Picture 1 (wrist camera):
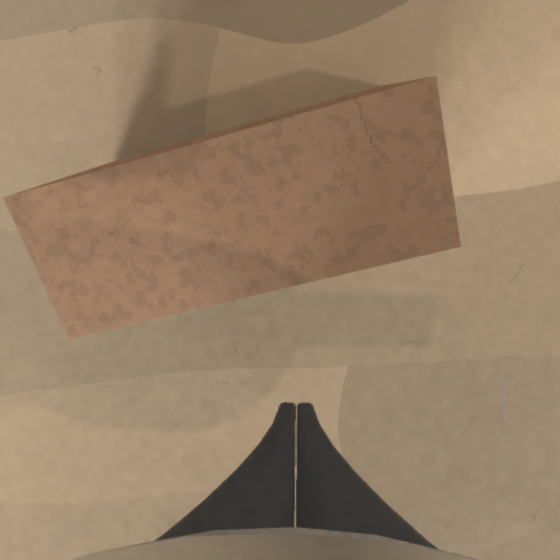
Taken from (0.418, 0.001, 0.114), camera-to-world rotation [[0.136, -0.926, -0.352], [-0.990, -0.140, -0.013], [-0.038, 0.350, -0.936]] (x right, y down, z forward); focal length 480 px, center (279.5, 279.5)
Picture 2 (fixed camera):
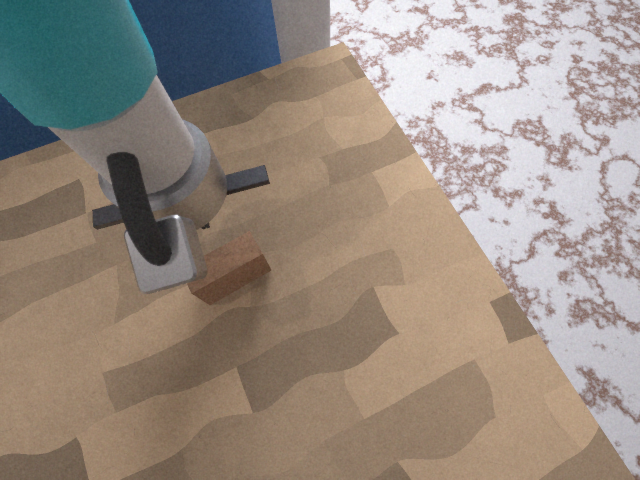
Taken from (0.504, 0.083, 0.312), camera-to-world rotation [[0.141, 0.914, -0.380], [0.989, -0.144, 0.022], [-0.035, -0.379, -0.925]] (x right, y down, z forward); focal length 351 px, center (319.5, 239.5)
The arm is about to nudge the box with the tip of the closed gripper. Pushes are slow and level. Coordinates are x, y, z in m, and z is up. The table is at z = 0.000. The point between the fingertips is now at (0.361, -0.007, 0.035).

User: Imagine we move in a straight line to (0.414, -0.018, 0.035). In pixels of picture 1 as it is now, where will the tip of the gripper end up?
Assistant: (410, 149)

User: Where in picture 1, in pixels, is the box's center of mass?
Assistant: (247, 194)

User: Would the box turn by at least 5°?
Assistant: Yes.
